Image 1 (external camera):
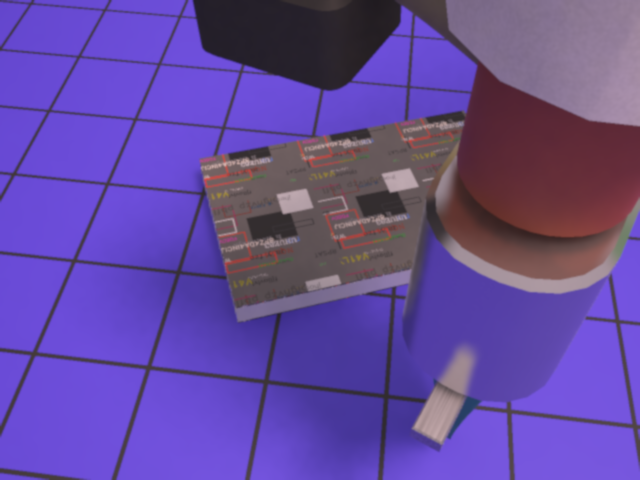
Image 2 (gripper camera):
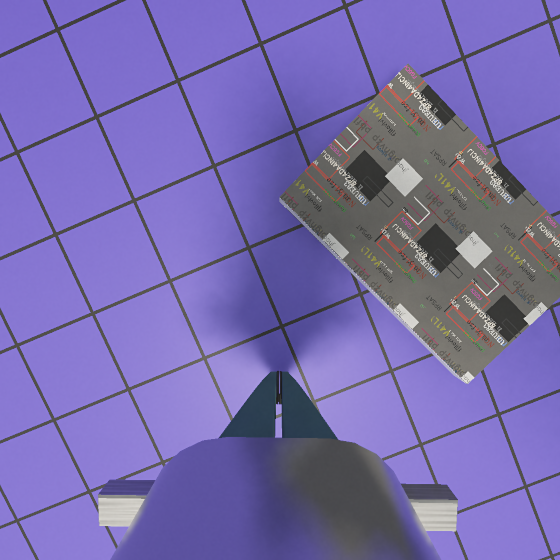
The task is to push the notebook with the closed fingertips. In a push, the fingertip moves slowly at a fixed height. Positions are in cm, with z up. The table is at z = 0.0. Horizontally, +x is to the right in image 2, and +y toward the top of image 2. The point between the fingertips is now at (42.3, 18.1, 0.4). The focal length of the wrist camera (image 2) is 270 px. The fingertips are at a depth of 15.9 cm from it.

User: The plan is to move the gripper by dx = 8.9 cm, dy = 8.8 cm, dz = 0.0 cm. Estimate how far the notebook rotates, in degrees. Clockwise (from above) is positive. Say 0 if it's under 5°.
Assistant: 0

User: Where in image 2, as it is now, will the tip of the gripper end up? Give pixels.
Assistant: (436, 223)

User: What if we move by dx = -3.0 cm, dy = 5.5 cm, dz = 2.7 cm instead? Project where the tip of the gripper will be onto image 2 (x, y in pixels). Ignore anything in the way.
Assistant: (216, 287)
